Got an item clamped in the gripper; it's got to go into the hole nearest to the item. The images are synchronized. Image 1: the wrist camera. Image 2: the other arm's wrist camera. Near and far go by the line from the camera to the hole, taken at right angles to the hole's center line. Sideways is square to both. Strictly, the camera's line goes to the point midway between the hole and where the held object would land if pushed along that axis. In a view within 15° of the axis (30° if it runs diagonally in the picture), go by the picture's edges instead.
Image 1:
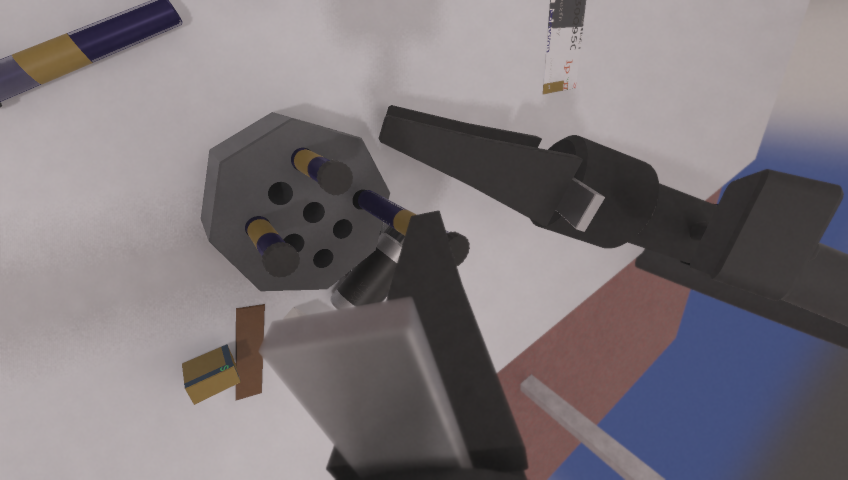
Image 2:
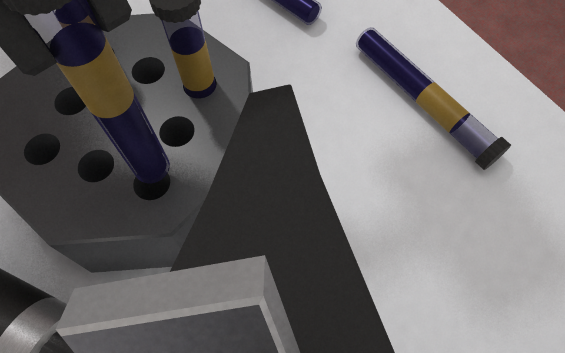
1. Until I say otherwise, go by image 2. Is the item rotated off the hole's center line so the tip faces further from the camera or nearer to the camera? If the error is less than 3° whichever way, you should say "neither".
neither

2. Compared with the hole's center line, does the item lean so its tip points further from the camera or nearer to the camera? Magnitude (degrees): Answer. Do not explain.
0°

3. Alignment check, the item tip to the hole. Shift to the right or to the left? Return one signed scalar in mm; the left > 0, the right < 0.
3

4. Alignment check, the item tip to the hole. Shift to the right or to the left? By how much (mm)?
3 mm left

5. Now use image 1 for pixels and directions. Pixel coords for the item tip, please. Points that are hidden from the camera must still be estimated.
x=366, y=199

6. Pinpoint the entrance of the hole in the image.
x=361, y=199

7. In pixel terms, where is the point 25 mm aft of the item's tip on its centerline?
x=386, y=210

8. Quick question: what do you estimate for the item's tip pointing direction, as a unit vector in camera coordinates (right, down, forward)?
[-0.58, -0.35, 0.73]

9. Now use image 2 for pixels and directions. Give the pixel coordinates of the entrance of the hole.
x=151, y=183

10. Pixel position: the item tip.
x=152, y=168

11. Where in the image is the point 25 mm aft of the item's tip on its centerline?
x=130, y=132

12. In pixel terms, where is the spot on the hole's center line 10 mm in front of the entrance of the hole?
x=144, y=171

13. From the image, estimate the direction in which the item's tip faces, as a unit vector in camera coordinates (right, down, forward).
[0.02, 0.42, 0.91]

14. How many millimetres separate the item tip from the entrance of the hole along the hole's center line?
9 mm

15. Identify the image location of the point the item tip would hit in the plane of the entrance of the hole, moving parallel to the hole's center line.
x=158, y=178

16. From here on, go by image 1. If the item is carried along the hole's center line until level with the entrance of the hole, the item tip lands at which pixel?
x=360, y=195
